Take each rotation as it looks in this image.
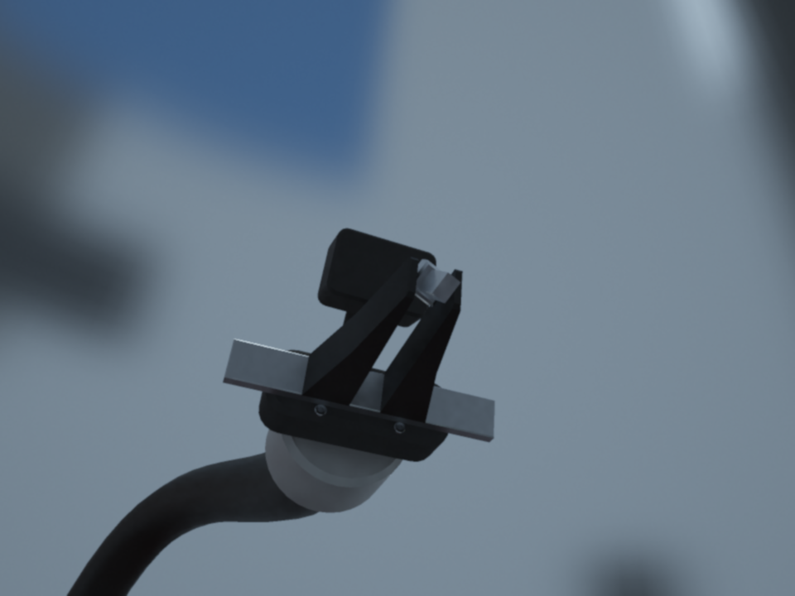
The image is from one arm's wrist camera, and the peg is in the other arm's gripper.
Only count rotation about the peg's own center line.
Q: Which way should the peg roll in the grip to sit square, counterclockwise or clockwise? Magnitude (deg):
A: counterclockwise, 23°
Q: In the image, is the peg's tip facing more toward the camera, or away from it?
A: toward
